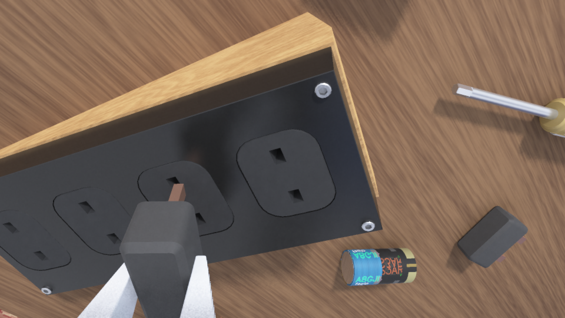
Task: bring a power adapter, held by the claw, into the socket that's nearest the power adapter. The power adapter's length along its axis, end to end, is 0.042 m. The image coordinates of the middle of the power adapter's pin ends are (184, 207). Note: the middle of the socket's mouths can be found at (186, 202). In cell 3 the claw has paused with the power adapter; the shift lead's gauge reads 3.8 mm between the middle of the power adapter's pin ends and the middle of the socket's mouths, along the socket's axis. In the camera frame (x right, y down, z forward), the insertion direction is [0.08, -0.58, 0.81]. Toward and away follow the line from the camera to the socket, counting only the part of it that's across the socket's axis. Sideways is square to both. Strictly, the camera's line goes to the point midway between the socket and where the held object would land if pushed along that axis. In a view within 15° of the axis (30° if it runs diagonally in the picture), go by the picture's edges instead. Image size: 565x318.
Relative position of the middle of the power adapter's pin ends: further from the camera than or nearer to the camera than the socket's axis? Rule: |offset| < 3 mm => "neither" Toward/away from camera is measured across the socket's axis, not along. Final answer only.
neither

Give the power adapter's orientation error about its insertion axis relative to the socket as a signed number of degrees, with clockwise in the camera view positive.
21°

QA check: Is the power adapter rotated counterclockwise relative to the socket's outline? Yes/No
No

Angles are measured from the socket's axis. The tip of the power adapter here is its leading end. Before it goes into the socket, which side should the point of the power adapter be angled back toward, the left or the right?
It should be angled back toward the right.

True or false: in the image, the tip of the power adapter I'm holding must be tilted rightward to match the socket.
True
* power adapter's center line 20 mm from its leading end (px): (174, 242)
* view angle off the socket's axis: 46°
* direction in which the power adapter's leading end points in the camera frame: [-0.01, -0.59, 0.81]
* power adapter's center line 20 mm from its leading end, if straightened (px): (170, 242)
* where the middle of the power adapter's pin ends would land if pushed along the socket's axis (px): (186, 202)
